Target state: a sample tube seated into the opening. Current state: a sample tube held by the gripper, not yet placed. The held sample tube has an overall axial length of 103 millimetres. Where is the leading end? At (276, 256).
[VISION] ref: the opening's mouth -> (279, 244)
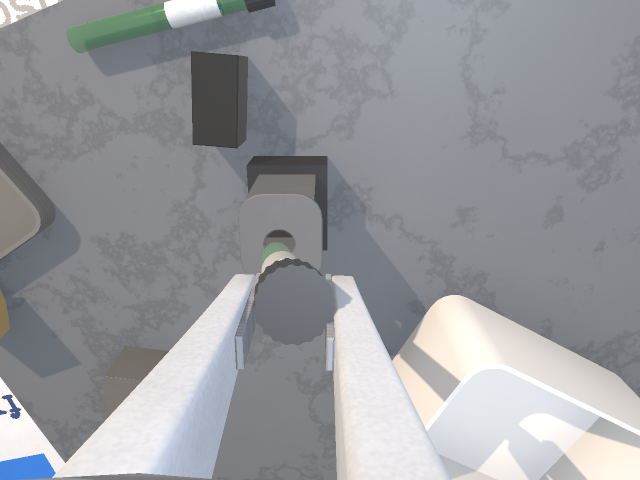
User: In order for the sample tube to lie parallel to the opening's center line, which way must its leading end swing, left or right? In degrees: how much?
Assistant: Right, 3.0°
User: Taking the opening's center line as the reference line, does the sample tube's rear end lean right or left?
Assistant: Right
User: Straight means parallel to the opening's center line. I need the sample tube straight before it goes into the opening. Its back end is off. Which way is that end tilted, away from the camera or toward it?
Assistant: Toward the camera.
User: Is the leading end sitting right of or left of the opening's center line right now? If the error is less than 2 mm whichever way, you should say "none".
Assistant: none
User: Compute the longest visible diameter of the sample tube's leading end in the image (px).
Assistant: 26 px
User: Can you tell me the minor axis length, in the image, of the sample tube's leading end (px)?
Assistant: 26 px
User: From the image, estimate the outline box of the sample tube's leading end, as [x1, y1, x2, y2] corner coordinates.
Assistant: [263, 243, 289, 269]
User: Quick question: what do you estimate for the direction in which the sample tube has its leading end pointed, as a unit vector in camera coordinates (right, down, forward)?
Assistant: [-0.13, -0.05, 0.99]
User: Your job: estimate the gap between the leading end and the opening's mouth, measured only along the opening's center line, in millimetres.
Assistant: 11.6 mm
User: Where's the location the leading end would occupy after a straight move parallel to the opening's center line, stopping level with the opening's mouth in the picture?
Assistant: (279, 245)
